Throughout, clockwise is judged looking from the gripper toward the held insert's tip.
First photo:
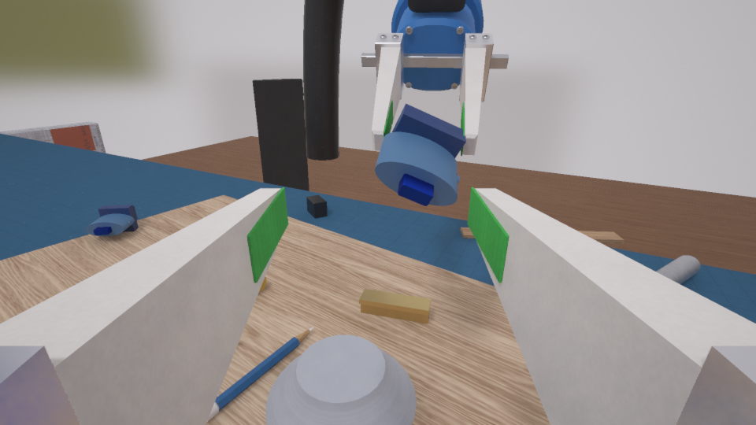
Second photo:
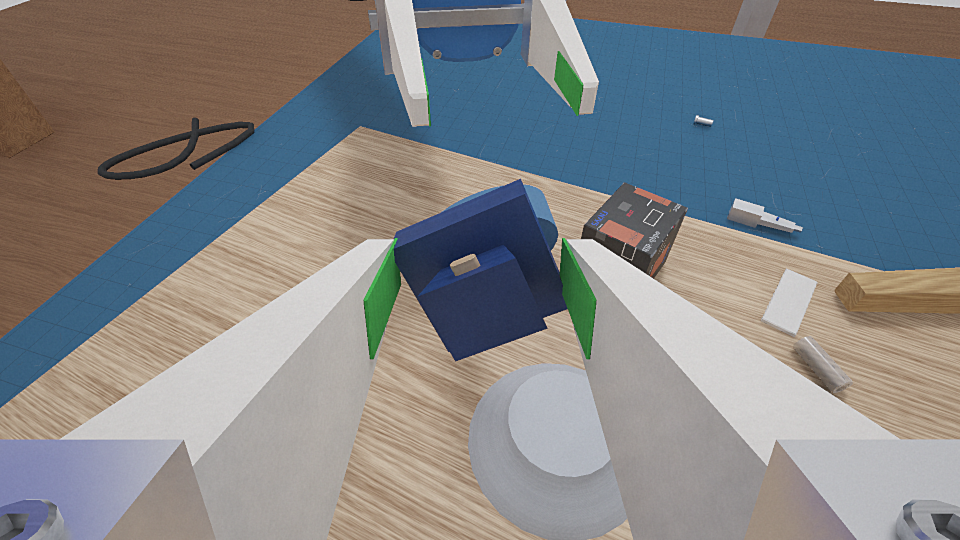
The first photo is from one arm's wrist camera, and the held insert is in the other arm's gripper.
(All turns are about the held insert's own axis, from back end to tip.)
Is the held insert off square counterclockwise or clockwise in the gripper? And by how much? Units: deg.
Counterclockwise, 24.0°
